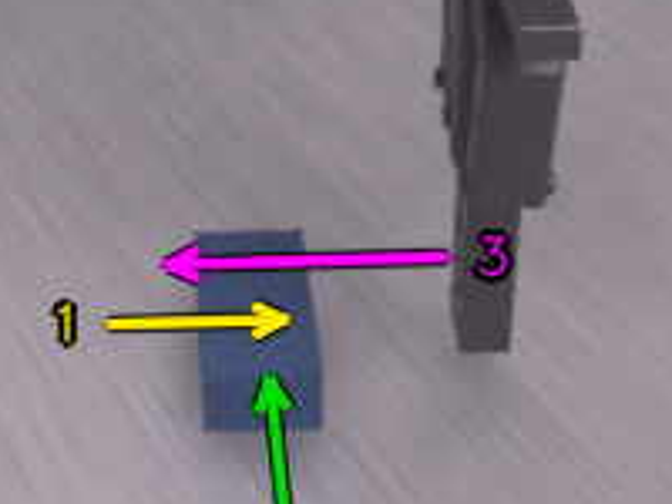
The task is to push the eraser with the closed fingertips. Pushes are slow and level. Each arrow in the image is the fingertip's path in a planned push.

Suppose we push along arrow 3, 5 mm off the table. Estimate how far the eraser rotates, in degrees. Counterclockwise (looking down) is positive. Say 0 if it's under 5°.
47
